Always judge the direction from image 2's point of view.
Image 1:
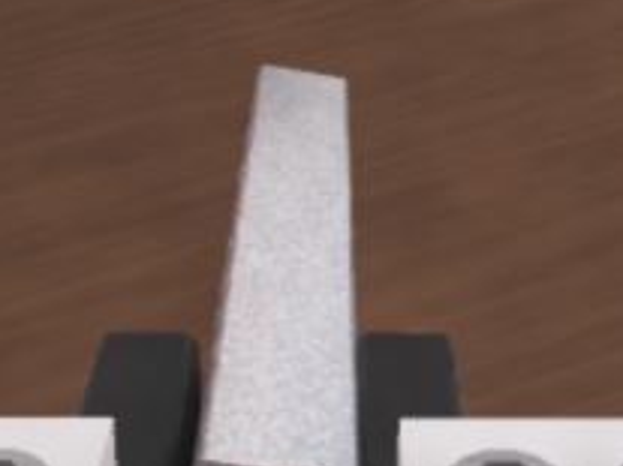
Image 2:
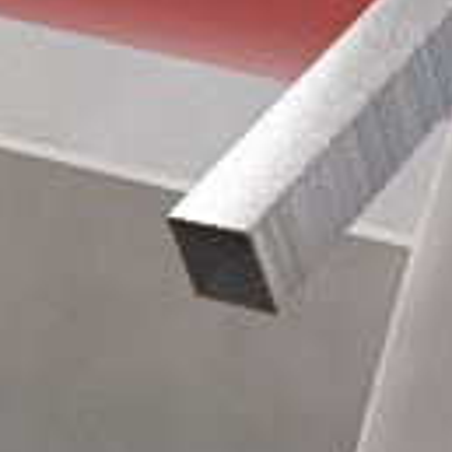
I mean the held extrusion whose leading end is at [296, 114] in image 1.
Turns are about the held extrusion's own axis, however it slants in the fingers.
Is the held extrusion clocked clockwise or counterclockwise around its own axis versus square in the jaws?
Counterclockwise
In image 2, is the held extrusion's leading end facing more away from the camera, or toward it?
Toward
